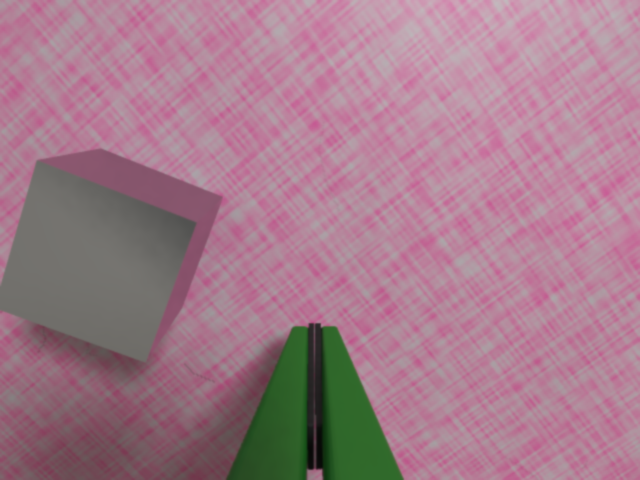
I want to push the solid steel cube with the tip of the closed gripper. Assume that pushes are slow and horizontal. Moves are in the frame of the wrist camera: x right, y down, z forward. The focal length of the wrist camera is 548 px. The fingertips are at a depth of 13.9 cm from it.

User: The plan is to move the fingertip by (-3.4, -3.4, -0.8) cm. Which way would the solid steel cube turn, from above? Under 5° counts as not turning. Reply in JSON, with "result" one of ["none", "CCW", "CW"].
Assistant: {"result": "CCW"}
